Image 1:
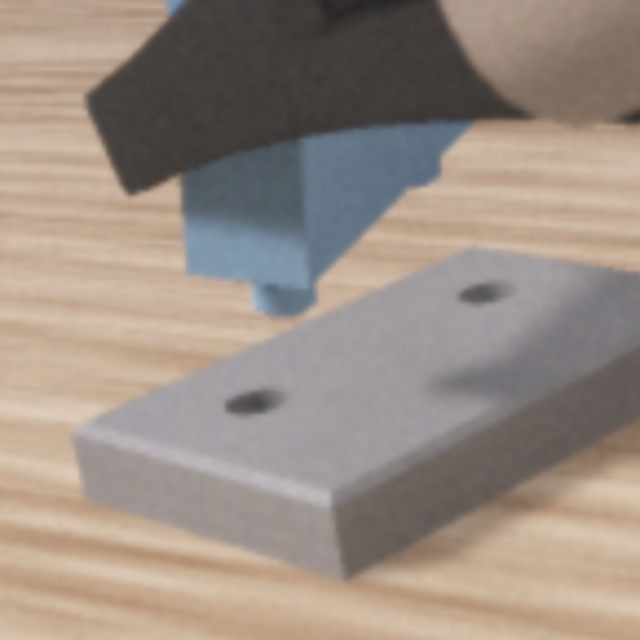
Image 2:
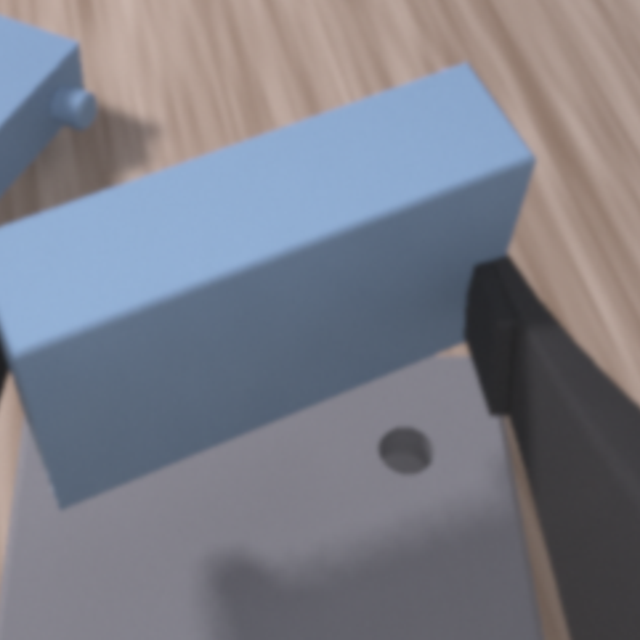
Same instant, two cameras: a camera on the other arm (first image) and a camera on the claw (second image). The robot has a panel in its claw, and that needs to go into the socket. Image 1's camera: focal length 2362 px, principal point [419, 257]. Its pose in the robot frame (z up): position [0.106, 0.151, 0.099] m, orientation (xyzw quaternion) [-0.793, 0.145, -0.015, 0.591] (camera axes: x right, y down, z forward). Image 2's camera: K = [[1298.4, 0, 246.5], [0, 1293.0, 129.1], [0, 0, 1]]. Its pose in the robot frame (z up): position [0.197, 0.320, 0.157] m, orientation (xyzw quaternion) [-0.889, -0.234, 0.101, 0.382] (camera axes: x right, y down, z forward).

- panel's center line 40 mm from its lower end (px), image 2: [259, 219]
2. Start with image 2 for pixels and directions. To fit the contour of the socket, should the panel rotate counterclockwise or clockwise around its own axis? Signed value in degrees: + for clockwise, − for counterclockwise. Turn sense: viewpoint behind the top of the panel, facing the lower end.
24
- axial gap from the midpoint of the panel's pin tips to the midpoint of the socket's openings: 0.0133 m
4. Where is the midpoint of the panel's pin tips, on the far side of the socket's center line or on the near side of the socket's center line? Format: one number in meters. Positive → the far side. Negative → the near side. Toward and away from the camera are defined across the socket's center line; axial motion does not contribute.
-0.0004
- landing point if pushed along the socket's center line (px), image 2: [254, 454]
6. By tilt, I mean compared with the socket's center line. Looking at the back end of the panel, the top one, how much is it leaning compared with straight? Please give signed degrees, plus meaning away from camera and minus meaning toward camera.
-9°
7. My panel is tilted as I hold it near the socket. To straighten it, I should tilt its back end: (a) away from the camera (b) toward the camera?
a
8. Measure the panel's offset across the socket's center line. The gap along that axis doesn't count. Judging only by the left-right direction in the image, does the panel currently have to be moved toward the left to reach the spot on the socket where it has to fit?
No
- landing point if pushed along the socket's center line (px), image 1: [370, 349]
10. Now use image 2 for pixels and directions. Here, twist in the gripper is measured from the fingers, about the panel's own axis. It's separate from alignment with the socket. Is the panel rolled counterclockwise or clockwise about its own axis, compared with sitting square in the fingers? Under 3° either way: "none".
counterclockwise
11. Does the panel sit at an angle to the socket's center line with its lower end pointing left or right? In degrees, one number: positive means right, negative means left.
-1
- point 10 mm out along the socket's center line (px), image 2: [266, 407]
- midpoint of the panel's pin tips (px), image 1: [352, 239]
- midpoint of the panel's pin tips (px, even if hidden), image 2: [255, 395]
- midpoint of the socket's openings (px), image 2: [265, 451]
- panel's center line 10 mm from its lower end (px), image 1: [348, 156]
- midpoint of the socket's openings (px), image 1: [377, 345]
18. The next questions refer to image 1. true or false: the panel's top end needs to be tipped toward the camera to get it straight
false
